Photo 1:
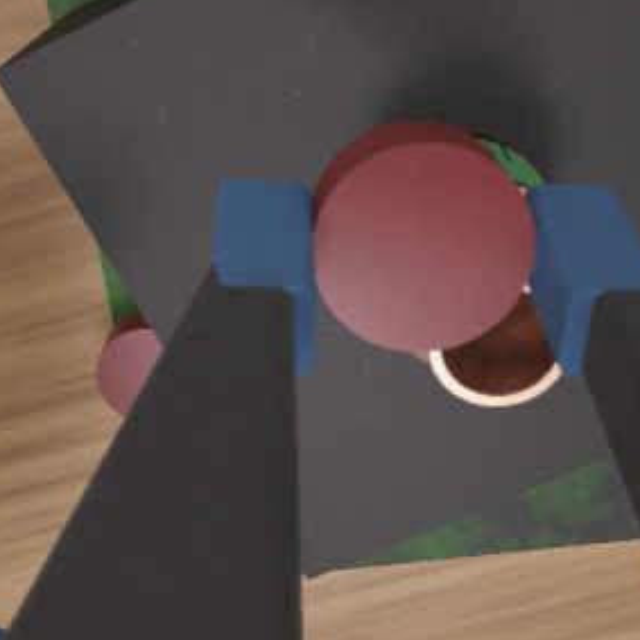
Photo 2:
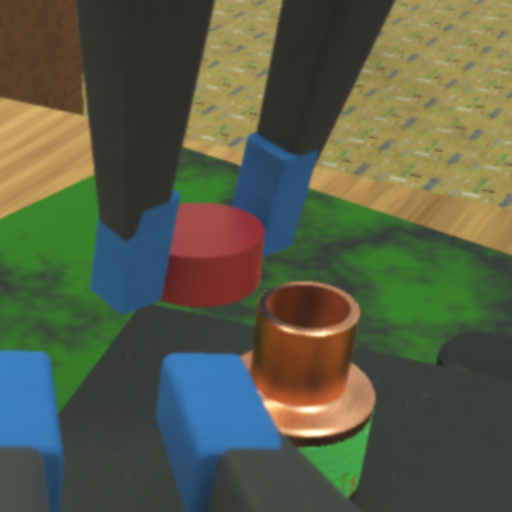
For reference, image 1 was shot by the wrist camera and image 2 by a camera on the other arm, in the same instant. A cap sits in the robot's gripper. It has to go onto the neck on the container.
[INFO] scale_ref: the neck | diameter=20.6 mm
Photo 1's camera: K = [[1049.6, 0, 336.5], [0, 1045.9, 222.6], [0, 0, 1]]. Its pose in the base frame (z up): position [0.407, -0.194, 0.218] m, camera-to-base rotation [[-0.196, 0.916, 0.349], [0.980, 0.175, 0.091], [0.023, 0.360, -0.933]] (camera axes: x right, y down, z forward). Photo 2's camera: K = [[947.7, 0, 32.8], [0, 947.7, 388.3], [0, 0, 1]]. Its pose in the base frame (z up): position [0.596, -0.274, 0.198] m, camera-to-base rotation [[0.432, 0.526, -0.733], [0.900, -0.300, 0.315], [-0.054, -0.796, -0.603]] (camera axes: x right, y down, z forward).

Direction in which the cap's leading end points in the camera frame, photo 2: [0.05, 0.82, 0.56]

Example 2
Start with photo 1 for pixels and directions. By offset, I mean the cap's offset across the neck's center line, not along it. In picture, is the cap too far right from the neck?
No

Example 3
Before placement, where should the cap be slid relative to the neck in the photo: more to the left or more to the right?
It should be slid more to the right.
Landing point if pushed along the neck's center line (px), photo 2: [195, 291]
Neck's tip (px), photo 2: [308, 305]
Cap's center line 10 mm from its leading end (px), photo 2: [198, 233]
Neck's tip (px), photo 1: [500, 343]
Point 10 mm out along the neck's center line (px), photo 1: [514, 379]

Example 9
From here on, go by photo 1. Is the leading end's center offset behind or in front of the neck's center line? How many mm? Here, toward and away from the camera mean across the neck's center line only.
In front, 23 mm

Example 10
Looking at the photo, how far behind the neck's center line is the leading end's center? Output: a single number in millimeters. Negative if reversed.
-23
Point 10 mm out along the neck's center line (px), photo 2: [314, 263]
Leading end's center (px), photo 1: [412, 220]
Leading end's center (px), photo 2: [196, 277]
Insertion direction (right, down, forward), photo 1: [-0.02, -0.36, 0.93]
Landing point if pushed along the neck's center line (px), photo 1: [410, 211]

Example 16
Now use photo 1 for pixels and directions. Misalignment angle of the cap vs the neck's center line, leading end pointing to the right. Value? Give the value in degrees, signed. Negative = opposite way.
-2

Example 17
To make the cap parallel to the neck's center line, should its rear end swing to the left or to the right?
Left
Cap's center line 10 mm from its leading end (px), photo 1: [422, 247]

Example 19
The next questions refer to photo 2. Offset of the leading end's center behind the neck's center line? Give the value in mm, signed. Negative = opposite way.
3

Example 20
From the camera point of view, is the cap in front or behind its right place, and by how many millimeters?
Behind, 3 mm
